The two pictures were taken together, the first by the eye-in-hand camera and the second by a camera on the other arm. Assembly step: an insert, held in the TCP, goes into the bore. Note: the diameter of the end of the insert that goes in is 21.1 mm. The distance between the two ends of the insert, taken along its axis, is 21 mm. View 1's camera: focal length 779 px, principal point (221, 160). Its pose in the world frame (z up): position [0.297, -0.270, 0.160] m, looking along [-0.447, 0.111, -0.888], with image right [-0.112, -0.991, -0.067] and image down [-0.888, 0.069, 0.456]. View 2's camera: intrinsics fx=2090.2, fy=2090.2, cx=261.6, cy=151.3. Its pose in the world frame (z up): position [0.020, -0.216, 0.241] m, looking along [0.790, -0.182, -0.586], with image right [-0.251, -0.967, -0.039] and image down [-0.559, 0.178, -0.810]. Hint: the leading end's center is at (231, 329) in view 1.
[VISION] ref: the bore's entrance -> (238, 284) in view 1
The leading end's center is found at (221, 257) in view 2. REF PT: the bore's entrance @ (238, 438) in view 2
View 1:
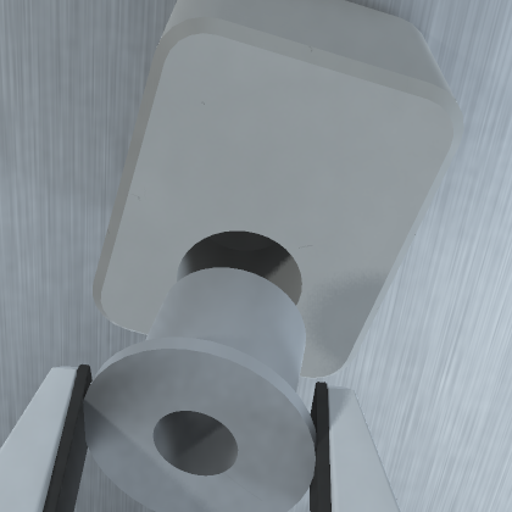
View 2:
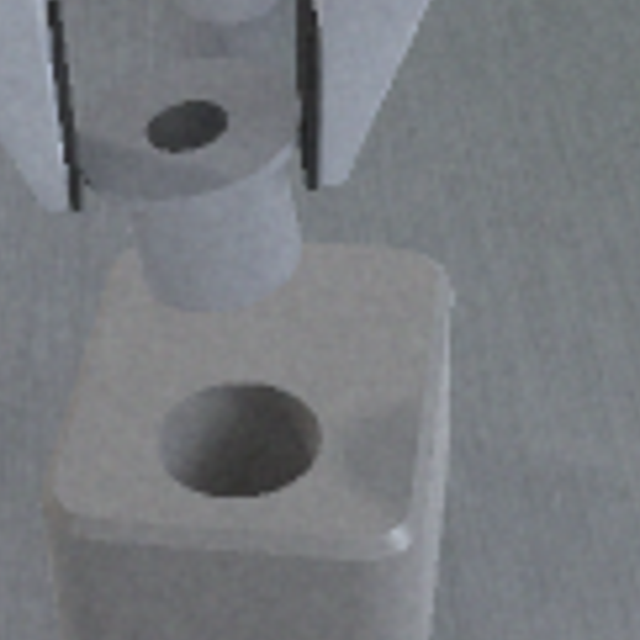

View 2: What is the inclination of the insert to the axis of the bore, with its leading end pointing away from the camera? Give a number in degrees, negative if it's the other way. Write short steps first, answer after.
Leading end at (221, 257)
20 mm back along its center line: (189, 134)
If it were straight, that would be at (213, 130)
The difference has a component of 1.3 px nearer to the camera
At about 4.69 px/mm, that's 1.3 / 4.69 = 0.3 mm
Its back end leans asin(0.3 / 20) = 1° that way, so its leading end points further from the camera
Answer: 1
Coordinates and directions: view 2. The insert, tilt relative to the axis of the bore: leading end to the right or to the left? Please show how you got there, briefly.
Leading end at (221, 257)
20 mm back along its center line: (189, 134)
If it were straight, that would be at (213, 130)
The difference has a component of 24.0 px to the left
At about 8.13 px/mm, that's 24.0 / 8.13 = 3.0 mm
Its back end leans asin(3.0 / 20) = 9° that way, so its leading end points to the right
Answer: Right
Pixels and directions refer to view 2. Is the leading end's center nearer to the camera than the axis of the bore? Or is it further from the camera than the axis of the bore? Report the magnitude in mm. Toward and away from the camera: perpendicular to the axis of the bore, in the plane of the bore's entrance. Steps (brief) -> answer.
View 2: leading end at (221, 257), bore at (238, 438)
View 1: leading end at (231, 329), bore at (238, 284)
Let g be the gap along the axis, d the offset away from view 2's camera, and s the offset to the right in view 2
s ≈ -0.8 mm
In view 2 it looks 23.2 mm out along the axis: 0.72 g + 0.69 d = 23.2
In view 1 it looks 6.4 mm out along the axis: 0.59 g - 0.81 d + 0.03 s = 6.4
Solving: g = 23.5 mm, d = 9.2 mm
Answer: Further, 9.2 mm
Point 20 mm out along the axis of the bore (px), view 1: (232, 362)
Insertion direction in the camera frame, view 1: [0.07, -0.46, 0.89]
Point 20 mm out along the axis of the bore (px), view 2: (231, 323)
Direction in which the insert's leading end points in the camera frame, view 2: [0.19, 0.78, 0.59]
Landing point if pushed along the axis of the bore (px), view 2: (230, 392)
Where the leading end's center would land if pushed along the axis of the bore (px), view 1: (239, 239)
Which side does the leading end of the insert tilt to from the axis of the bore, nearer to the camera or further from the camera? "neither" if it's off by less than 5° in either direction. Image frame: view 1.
neither
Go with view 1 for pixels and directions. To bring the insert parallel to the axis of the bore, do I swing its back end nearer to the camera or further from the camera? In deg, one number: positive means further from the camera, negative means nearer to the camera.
-1
